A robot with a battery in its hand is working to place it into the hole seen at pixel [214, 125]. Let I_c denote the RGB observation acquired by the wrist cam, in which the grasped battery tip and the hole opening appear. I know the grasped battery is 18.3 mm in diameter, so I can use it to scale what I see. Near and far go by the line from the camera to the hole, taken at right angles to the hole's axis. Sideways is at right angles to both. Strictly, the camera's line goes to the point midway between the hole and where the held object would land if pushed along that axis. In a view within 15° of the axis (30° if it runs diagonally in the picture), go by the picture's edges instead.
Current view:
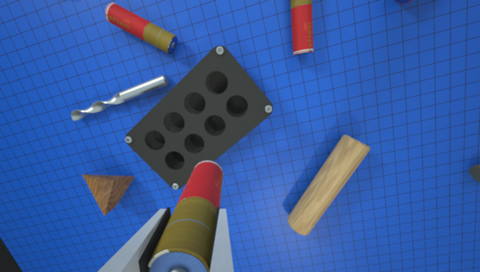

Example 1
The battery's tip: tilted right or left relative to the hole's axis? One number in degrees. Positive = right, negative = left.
-3
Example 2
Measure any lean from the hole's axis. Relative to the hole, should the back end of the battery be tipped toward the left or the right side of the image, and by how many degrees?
Toward the left side, 3 degrees
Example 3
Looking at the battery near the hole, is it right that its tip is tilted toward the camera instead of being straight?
No
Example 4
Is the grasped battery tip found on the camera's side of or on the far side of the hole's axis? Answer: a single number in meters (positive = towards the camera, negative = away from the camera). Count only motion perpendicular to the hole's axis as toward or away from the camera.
-0.0094
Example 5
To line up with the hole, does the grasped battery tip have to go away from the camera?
No
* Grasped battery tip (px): (208, 174)
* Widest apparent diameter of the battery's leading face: 31 px
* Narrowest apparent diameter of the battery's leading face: 28 px
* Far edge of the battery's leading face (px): (201, 186)
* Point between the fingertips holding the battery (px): (194, 216)
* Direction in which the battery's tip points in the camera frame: [0.00, -0.26, 0.97]
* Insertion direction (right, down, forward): [0.06, -0.26, 0.96]
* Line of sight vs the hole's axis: 15 degrees
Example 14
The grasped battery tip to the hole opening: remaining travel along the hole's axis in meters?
Can't tell exactly when looking along the axis: probably 0.0640 to 0.0830 m. A look from the side would settle it.
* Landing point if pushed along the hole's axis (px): (222, 141)
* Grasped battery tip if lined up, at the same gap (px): (195, 150)
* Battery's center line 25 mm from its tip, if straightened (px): (198, 197)
